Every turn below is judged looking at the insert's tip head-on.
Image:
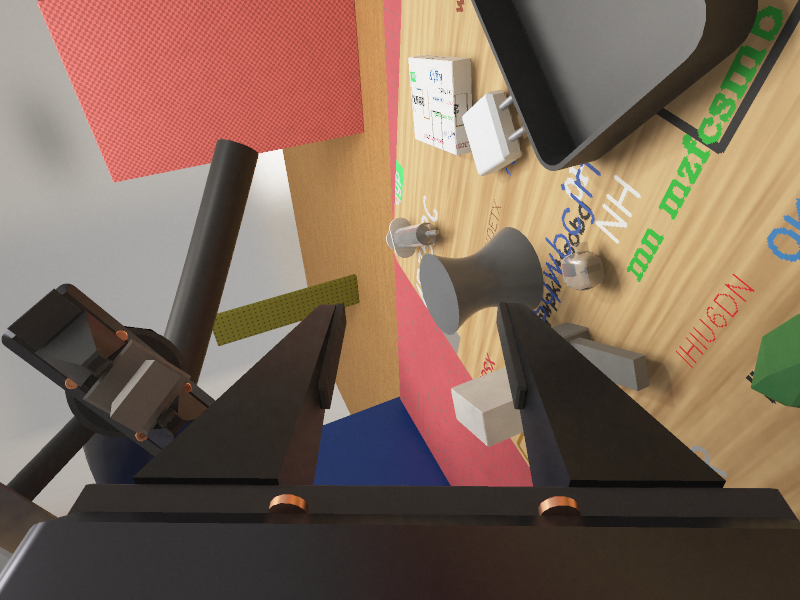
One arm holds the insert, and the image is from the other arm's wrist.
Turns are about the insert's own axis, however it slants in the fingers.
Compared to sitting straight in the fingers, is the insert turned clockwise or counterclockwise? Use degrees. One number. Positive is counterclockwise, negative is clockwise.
6.9
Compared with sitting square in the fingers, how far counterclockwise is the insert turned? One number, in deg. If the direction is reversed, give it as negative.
6.9
